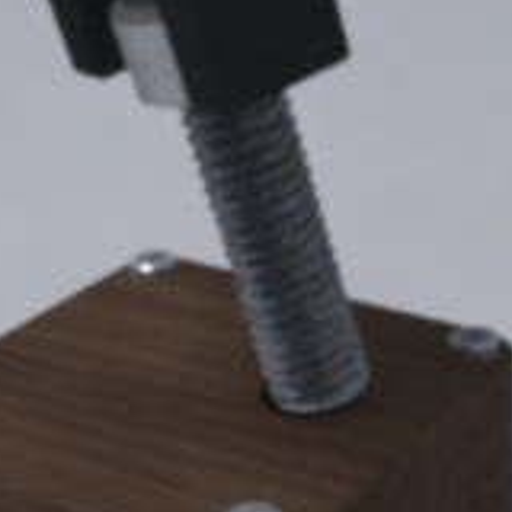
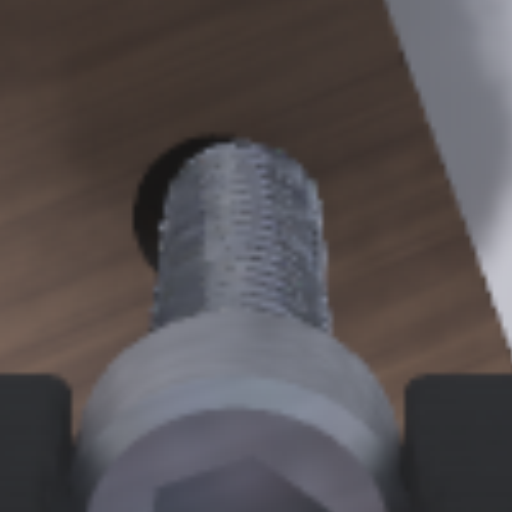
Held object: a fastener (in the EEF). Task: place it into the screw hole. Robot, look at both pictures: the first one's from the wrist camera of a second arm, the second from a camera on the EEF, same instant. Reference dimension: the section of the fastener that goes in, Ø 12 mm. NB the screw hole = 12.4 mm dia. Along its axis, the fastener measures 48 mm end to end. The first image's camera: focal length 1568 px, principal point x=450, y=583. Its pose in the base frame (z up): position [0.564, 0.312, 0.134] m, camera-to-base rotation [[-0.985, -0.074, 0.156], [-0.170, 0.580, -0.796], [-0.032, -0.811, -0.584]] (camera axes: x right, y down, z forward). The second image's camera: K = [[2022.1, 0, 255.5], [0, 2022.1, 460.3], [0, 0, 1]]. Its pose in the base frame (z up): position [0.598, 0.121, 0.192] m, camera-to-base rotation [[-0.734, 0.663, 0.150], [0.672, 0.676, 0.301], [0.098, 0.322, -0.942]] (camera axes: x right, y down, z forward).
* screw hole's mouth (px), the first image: x=311, y=392
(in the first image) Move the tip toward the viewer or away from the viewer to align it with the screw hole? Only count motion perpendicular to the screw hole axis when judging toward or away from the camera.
away
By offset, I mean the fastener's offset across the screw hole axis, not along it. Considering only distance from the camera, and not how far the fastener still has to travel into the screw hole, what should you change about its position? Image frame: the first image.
Move it farther from the camera
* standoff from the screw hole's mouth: 1.2 mm
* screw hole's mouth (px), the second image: x=215, y=217
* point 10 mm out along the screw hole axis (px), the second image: x=227, y=246
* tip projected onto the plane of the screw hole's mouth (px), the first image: x=323, y=397
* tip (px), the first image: x=322, y=388
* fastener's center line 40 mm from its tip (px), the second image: x=238, y=470
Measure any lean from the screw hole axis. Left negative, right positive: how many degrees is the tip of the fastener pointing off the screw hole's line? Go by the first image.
11°
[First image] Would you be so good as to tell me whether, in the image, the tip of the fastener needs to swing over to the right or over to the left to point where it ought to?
It needs to swing 11° over to the left.
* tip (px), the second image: x=242, y=214
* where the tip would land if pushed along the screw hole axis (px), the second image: x=240, y=211
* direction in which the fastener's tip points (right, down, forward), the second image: [0.00, -0.47, 0.88]
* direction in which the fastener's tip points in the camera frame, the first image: [0.22, 0.78, 0.59]
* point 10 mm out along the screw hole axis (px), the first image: x=304, y=315
